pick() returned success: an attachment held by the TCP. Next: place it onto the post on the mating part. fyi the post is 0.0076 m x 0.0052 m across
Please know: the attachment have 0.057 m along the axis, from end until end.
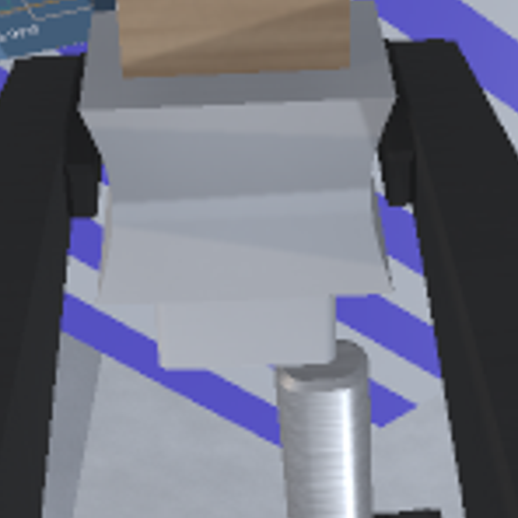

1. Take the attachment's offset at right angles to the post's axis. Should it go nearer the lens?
Yes

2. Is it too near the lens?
No

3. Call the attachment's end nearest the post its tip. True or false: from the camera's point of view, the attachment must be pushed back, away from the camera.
False

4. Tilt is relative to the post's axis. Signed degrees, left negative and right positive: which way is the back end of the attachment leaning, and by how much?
+3°

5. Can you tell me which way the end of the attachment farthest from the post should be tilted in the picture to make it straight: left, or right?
Left

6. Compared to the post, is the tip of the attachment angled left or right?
Left.

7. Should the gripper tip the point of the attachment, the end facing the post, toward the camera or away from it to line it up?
Away from it

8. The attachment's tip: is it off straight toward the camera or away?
Toward, by 16°.

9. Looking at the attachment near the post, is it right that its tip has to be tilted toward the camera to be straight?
No

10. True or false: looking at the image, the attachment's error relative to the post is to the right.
False

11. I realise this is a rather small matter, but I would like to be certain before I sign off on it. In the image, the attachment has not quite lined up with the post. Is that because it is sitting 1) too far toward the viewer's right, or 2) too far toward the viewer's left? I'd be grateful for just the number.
2

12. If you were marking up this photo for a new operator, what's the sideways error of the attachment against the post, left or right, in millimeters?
Left, 5.7 mm
